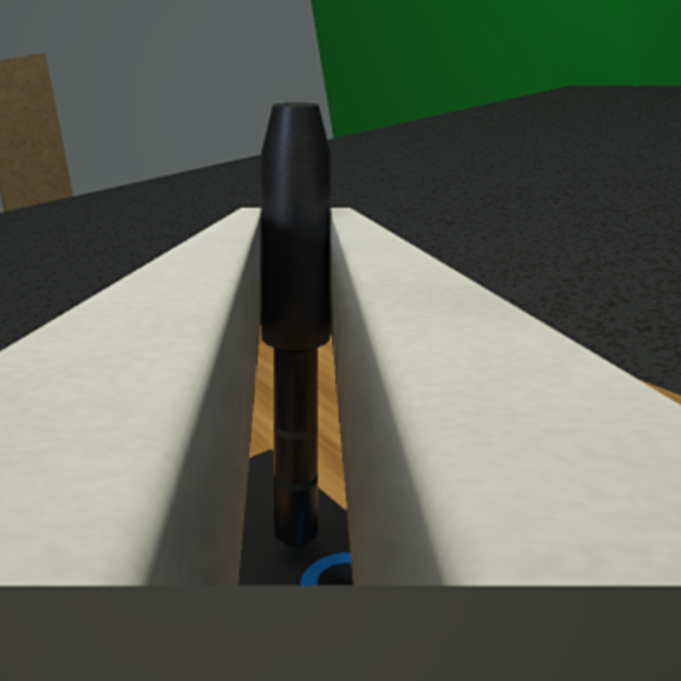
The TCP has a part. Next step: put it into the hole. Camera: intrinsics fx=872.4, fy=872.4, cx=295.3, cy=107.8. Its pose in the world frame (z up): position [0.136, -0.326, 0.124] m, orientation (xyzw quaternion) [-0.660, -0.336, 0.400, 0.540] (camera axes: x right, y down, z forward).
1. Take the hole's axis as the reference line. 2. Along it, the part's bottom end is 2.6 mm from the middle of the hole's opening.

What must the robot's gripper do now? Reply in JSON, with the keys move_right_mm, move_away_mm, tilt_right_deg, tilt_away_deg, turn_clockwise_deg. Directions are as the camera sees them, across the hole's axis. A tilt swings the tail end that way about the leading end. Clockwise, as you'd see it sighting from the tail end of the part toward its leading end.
{"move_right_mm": 5.4, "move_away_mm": -7.5, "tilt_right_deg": -9, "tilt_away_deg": 1, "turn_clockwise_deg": 0}
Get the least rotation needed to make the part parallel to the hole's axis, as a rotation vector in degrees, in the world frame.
[8, -5, 0]
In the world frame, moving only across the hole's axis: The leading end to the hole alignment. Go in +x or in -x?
+x
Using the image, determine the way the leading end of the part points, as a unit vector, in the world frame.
[-0.08, -0.14, -0.99]
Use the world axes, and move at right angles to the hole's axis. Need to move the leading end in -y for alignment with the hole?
No
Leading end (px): (295, 537)
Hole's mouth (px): (341, 578)
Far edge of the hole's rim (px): (338, 563)
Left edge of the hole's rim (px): (317, 583)
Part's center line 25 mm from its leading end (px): (295, 371)
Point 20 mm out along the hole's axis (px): (318, 440)
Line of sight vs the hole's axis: 56°
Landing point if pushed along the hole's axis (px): (298, 554)
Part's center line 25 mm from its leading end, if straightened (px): (266, 373)
